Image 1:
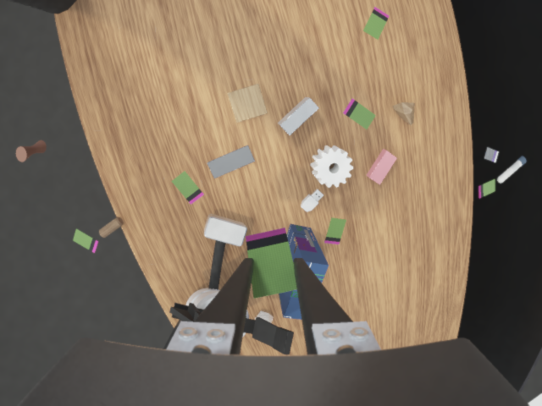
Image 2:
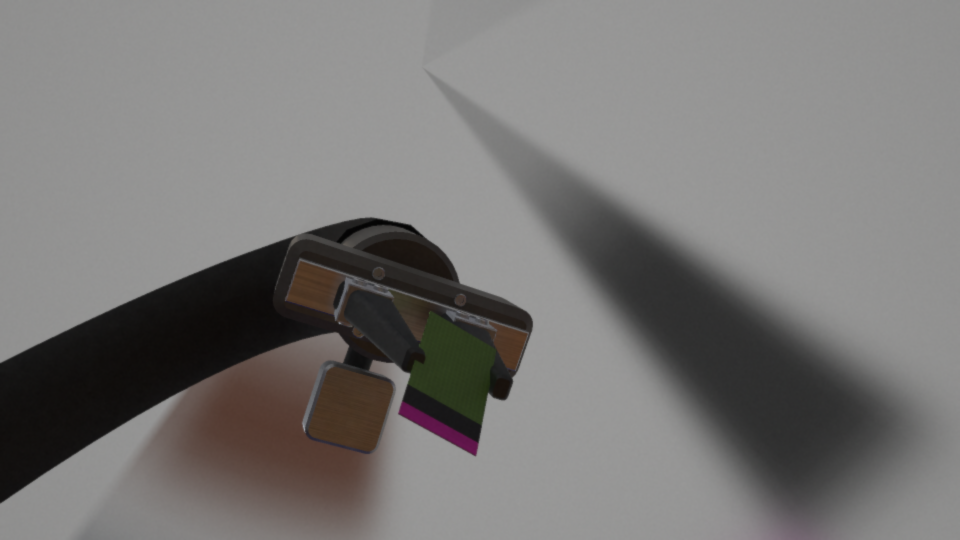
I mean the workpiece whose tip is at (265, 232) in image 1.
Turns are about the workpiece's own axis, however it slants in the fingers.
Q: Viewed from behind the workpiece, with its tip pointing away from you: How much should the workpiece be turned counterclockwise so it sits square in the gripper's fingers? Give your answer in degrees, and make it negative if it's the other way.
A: -9
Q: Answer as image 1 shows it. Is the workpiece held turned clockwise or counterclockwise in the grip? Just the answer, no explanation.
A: counterclockwise
